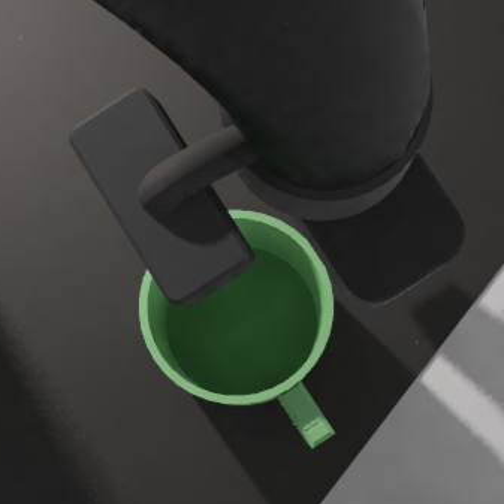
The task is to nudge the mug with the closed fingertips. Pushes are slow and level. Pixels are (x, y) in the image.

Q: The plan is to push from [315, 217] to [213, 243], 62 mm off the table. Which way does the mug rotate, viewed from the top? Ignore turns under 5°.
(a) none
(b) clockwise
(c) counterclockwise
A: c
